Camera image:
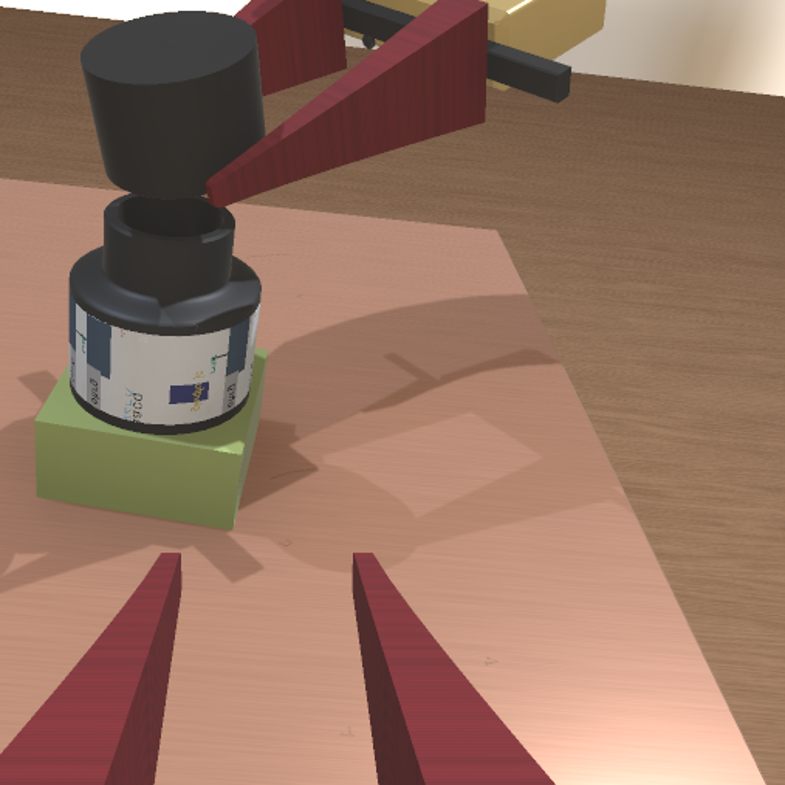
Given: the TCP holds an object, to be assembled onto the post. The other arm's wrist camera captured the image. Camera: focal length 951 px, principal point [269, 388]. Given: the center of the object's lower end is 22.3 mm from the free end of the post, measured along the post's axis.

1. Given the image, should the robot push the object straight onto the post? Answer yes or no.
No. Swing the object's back end 11° right and 9° to the far side, pivoting on its lower end. Move the object 3.4 mm left and 10.8 mm to the far side. Then guide it straight on.

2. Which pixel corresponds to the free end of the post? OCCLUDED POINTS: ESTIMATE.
[170, 214]

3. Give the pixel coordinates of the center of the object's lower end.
[185, 156]

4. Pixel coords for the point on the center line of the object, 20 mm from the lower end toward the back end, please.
[175, 88]

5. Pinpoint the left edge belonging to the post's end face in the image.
[106, 209]

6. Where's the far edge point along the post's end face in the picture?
[172, 190]

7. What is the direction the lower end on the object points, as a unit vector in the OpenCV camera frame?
[0.08, 0.74, 0.67]

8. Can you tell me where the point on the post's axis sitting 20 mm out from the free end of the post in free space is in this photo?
[174, 149]

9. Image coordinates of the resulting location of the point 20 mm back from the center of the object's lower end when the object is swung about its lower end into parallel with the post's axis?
[190, 84]

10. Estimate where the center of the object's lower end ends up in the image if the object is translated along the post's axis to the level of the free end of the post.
[181, 229]

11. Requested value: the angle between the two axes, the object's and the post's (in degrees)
14
